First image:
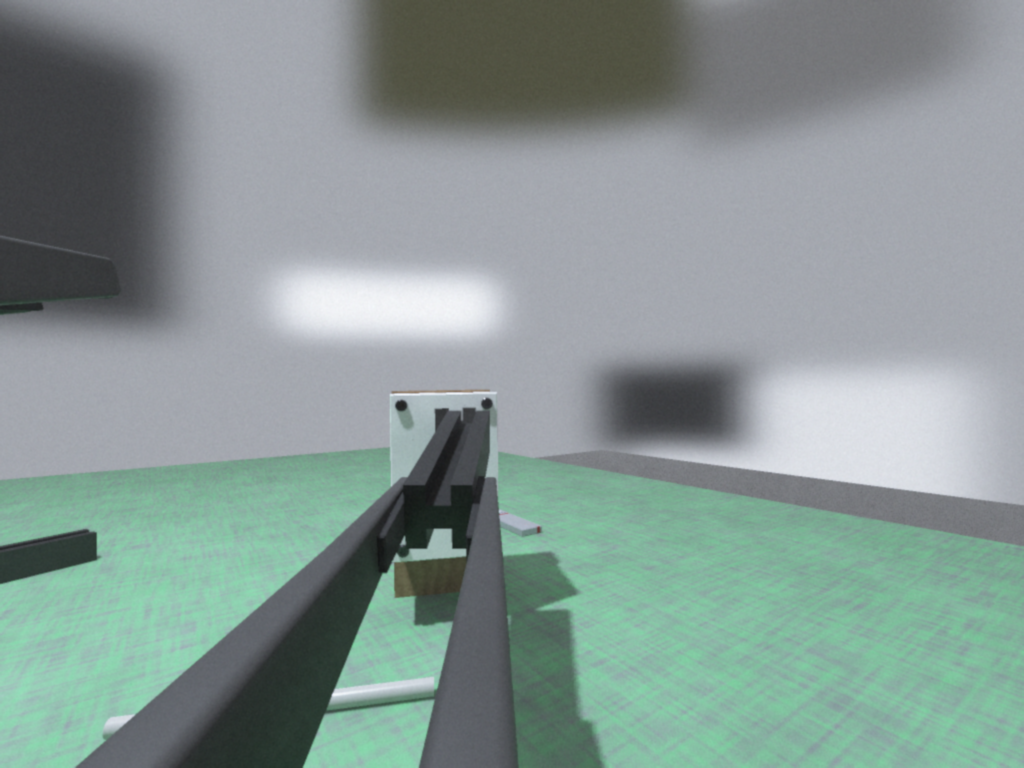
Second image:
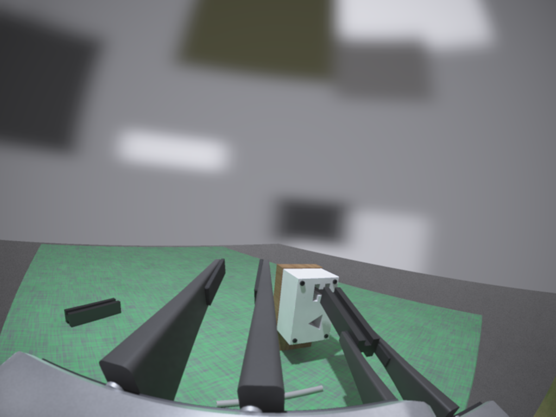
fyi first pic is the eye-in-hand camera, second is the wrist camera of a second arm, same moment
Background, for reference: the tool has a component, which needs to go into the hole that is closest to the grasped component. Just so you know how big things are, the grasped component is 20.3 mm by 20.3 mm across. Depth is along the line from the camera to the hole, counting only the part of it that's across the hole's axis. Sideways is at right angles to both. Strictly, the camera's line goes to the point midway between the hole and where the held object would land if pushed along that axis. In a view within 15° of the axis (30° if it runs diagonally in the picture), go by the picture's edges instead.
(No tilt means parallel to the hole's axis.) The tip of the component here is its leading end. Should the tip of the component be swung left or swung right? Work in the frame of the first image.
It should be swung left.
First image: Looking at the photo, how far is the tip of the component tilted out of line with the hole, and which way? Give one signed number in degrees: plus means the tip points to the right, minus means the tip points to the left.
10.6°
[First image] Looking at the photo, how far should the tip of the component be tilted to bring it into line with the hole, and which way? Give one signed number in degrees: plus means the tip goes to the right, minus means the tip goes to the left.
-10.6°
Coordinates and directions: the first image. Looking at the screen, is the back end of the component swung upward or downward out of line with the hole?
downward
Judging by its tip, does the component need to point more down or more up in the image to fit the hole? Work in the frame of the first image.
down
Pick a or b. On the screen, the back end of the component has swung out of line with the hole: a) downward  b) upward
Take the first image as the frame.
a
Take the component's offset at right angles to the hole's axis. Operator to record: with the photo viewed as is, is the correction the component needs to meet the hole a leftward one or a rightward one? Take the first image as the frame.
Leftward
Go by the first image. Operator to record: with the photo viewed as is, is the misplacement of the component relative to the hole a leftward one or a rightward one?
Rightward
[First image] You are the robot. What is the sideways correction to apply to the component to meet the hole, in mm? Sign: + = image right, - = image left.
-6.0 mm
